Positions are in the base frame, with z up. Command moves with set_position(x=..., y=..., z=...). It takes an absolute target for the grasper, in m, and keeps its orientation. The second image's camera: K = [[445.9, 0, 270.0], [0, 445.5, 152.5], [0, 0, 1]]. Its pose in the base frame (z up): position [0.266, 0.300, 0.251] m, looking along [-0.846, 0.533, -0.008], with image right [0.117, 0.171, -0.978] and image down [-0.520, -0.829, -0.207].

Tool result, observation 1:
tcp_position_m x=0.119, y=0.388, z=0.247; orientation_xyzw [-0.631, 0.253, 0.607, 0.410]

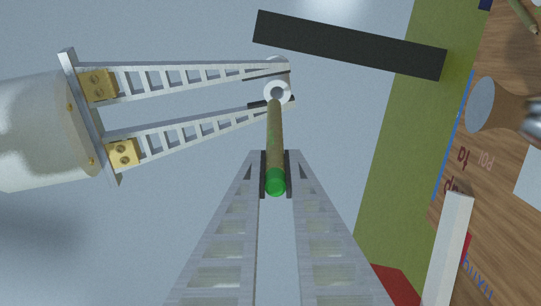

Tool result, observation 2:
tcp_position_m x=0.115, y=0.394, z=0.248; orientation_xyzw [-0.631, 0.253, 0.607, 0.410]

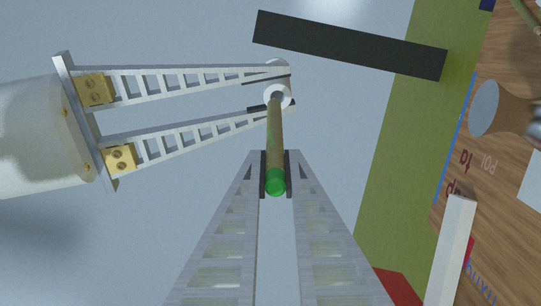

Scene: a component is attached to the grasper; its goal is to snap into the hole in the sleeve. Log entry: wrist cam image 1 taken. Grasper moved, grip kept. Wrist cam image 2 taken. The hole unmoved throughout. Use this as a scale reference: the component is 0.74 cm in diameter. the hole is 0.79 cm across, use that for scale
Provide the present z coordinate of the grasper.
0.248

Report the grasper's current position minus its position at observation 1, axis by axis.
x=-0.004, y=0.006, z=0.001

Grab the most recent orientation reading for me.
[-0.631, 0.253, 0.607, 0.410]
